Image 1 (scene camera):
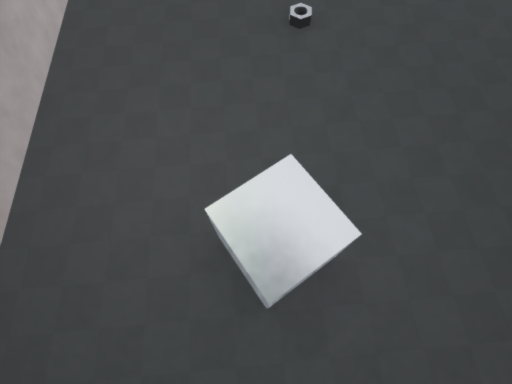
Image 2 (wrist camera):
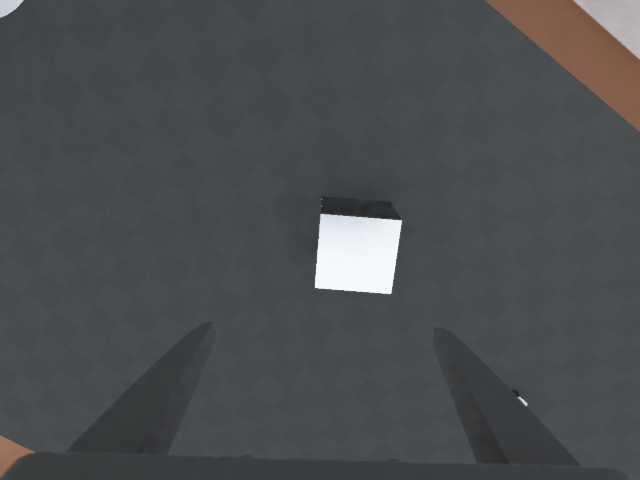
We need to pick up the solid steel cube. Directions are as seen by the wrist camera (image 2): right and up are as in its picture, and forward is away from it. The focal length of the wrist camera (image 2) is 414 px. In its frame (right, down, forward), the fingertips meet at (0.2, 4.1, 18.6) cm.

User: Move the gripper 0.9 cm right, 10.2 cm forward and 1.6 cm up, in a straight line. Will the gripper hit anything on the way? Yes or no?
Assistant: No

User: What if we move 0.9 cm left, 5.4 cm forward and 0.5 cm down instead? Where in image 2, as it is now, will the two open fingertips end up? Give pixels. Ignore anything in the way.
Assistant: (223, 318) and (392, 322)

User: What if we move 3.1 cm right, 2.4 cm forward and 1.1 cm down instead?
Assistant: (287, 340) and (481, 345)
